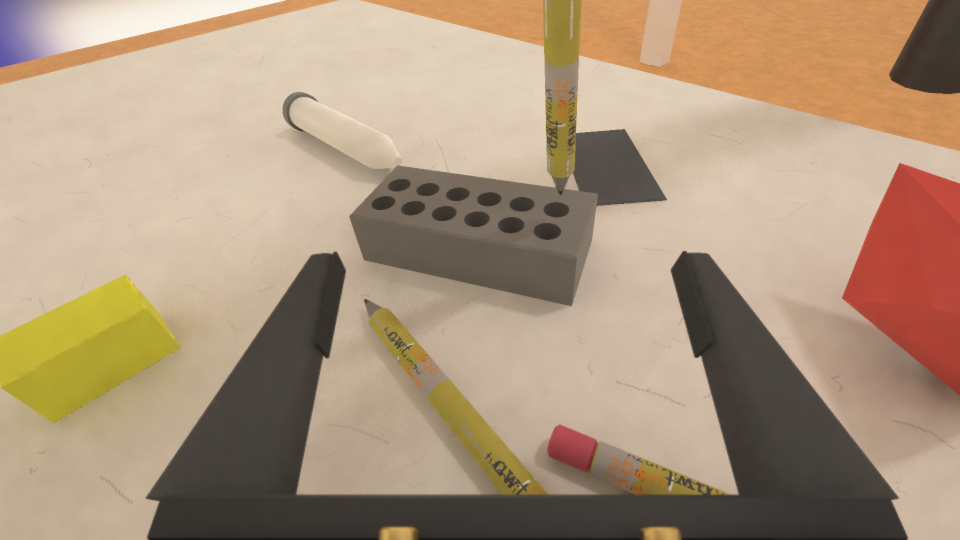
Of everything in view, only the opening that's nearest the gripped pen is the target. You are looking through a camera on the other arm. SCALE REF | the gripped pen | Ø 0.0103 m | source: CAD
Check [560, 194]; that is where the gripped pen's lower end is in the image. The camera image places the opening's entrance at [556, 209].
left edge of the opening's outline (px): [543, 209]
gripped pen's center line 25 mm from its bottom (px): [560, 145]
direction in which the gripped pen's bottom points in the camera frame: [0.14, 0.57, 0.81]
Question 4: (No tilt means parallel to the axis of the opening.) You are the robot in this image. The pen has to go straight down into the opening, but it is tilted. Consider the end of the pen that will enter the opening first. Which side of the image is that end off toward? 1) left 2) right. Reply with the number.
2
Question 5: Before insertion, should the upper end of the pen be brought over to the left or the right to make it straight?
right
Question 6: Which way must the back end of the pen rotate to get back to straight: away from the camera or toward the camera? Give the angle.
Away from the camera, 12.2°
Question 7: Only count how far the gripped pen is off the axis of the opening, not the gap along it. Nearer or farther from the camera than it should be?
nearer
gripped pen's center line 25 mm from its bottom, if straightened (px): [564, 137]
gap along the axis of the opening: 10.8 mm
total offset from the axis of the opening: 4.5 mm
